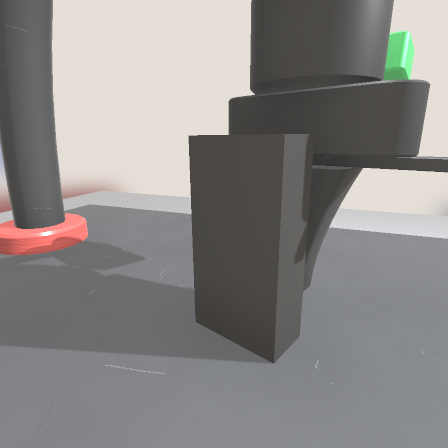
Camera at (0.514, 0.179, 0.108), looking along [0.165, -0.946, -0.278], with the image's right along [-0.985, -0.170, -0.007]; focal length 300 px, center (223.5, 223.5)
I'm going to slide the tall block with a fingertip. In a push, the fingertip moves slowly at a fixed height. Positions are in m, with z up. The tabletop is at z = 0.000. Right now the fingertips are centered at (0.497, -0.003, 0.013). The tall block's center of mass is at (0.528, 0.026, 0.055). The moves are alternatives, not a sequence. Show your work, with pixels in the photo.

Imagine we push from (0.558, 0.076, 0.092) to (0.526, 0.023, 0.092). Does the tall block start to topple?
Center of mass: (246, 240)
Path: (154, 185) to (252, 170)
The push is 0.092 m up, and the edge of the base is 0.014 m past the center of mass.
Tipping takes table friction over about 0.2, and most tables have more.
Answer: Yes

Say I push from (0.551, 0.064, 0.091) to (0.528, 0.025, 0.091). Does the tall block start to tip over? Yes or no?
Center of mass: (246, 240)
Path: (180, 184) to (247, 173)
The push is 0.091 m up, and the edge of the base is 0.014 m past the center of mass.
Tipping takes table friction over about 0.2, and most tables have more.
Answer: Yes
